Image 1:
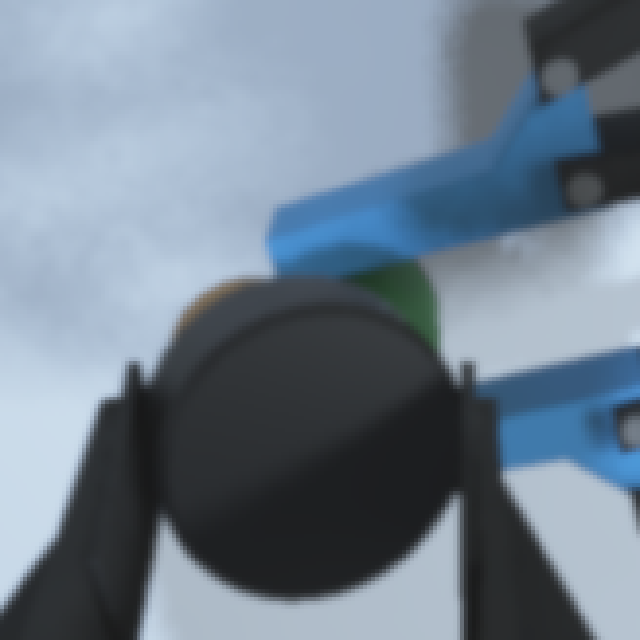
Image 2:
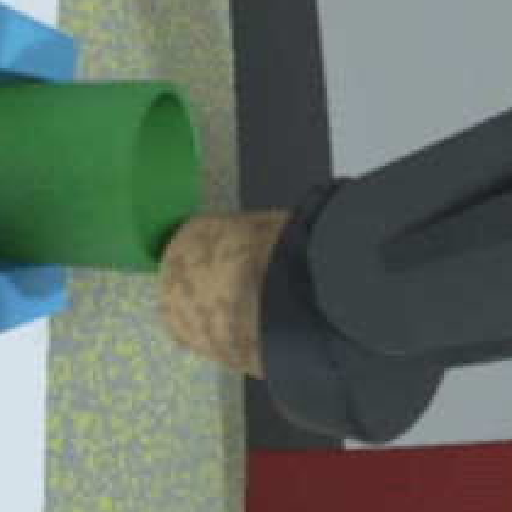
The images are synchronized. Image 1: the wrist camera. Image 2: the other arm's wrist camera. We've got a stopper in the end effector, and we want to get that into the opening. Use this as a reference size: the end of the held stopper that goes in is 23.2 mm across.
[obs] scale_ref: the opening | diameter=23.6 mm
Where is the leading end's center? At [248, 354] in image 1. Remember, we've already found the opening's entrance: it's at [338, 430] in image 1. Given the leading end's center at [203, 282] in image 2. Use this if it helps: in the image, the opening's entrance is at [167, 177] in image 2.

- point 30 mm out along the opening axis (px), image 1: [321, 566]
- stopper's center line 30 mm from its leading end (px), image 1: [311, 449]
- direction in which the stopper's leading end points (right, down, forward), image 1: [-0.34, -0.35, 0.88]
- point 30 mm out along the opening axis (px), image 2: [386, 186]
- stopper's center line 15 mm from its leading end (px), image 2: [289, 296]
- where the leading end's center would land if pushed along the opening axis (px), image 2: [180, 280]
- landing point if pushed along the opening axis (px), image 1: [251, 341]
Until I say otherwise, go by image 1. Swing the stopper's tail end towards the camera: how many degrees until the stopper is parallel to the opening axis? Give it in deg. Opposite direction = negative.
-11
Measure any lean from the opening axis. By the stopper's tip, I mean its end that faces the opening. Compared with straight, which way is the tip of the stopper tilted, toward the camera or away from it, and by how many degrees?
Away from the camera, 11°
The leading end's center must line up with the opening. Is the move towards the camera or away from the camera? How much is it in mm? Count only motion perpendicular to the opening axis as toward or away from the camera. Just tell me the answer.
away, 10 mm
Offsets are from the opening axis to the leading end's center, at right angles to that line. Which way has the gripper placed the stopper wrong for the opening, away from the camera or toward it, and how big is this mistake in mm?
Toward the camera, 10 mm.
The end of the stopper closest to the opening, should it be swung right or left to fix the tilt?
It should be swung right.
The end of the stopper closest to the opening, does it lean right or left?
It leans left.
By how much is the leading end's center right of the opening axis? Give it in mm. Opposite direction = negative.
-13
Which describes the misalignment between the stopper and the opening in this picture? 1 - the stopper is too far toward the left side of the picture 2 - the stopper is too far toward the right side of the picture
1
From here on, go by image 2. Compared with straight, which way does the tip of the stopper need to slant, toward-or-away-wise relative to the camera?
Toward the camera
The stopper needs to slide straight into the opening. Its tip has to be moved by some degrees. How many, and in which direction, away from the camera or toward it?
21 degrees, toward the camera.
